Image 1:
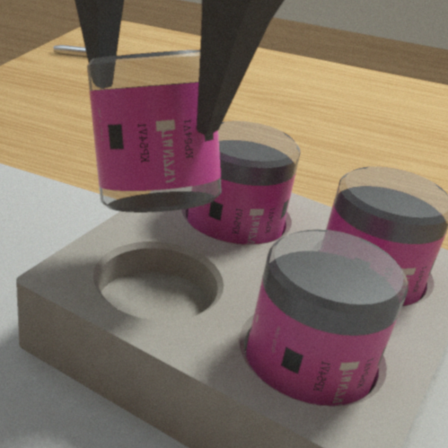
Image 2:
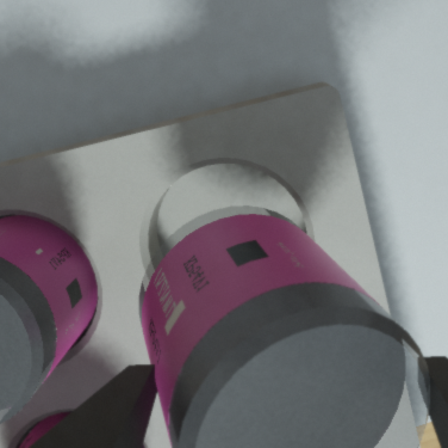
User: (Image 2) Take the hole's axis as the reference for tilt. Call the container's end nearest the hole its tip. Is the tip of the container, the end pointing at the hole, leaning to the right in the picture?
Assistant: No
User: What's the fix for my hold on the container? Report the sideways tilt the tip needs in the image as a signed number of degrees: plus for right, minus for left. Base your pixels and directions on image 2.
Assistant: 22°
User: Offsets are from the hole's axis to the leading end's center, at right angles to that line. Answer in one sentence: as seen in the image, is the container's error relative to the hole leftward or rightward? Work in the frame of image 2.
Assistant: Its error is rightward.
